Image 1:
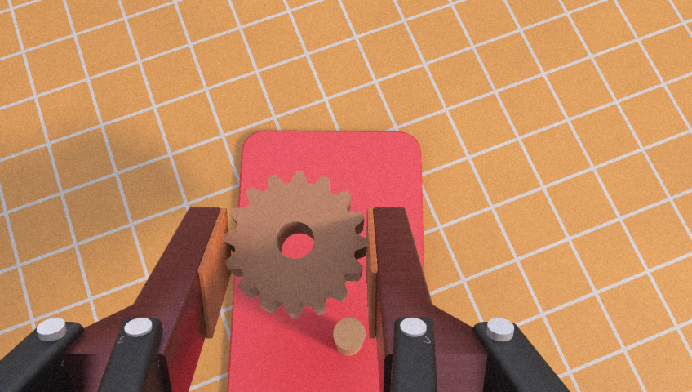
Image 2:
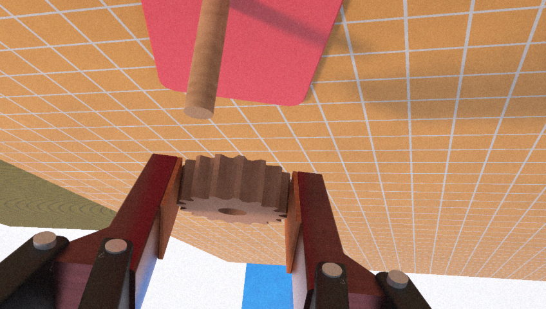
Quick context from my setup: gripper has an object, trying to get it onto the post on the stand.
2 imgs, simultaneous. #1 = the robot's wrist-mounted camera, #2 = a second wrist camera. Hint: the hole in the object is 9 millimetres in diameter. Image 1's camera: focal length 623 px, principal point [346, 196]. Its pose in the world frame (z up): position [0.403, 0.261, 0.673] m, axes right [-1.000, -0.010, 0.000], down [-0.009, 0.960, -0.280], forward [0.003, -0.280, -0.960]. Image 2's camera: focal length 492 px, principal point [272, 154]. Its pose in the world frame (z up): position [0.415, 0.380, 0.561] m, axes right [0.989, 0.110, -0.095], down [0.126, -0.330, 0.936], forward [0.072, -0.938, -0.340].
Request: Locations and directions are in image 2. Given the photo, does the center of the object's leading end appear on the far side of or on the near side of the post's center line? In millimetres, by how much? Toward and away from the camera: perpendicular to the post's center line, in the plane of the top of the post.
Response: Far side, 20 mm
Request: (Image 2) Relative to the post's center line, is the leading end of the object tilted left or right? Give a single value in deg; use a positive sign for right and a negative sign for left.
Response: 0
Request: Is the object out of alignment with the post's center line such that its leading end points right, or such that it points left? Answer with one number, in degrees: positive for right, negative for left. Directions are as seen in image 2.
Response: 0
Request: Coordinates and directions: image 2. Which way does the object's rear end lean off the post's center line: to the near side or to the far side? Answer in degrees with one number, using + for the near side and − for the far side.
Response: 0
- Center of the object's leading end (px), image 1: [299, 250]
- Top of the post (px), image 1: [349, 333]
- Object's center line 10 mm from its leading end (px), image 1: [296, 242]
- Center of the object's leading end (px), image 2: [237, 173]
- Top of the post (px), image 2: [198, 113]
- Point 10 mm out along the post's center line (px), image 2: [193, 145]
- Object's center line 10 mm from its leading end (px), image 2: [233, 203]
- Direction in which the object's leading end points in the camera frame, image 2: [0.09, -0.94, 0.34]
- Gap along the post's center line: 10 mm
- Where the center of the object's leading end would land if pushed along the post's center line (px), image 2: [240, 143]
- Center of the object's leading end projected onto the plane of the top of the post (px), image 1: [301, 257]
